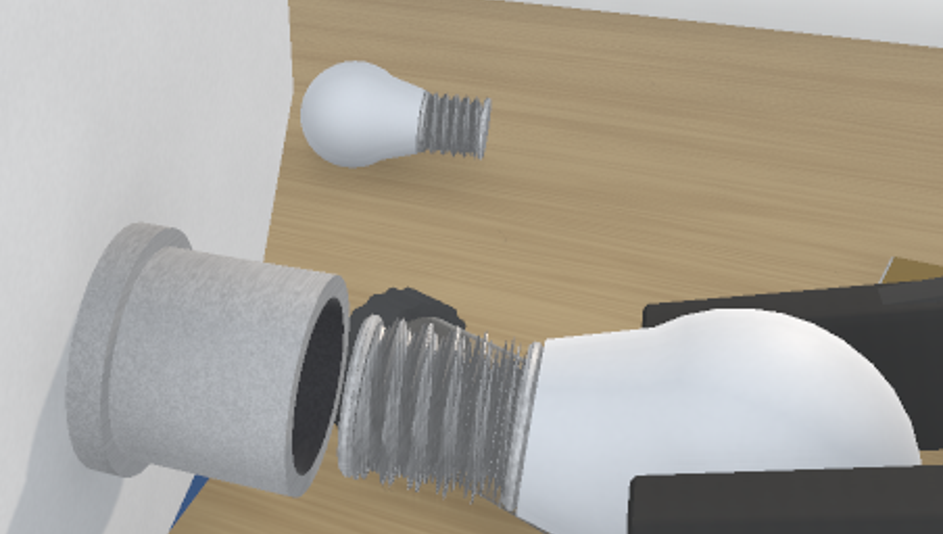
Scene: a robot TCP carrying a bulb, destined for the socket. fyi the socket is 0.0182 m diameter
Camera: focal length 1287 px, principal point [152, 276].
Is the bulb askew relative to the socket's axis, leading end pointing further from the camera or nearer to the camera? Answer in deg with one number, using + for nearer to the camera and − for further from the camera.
+3

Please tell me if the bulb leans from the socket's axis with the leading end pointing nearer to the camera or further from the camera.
Nearer

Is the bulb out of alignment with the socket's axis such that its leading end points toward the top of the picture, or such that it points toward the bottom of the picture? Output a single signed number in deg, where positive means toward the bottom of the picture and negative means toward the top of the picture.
+1

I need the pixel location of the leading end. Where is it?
[355, 394]

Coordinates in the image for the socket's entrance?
[319, 386]

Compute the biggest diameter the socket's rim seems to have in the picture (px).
181 px

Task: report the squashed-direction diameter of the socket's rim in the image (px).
39 px

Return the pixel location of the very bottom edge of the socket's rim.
[302, 475]

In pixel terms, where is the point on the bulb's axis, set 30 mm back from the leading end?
[675, 454]

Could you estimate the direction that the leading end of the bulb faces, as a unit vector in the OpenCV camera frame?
[-0.94, -0.16, 0.31]

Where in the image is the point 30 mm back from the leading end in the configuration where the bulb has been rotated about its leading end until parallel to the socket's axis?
[676, 459]

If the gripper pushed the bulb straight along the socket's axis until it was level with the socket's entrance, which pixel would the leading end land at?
[319, 387]

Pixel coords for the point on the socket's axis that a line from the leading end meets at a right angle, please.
[354, 393]

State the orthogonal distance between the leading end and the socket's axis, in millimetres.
0.4 mm
